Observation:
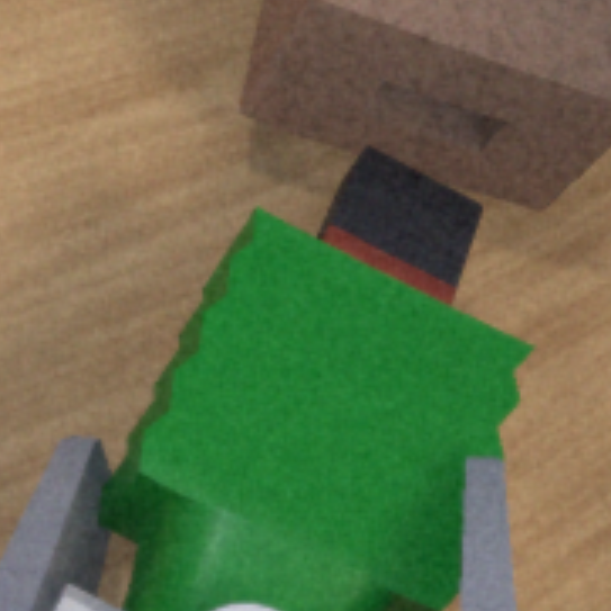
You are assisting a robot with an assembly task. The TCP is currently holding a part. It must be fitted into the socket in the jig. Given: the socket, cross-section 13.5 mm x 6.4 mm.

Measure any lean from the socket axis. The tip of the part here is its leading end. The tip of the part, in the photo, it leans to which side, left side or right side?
right

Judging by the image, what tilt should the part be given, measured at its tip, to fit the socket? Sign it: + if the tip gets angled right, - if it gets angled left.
-11°

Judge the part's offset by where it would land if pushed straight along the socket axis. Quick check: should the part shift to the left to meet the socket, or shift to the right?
It should shift to the right.

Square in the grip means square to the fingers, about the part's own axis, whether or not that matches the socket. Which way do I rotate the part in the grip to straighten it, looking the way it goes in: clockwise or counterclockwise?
counterclockwise

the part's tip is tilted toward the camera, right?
no

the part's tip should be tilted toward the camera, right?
yes

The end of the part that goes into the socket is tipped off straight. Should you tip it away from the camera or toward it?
toward

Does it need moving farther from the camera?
No.

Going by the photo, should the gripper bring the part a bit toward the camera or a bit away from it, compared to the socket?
A bit toward the camera, 3.3 mm.
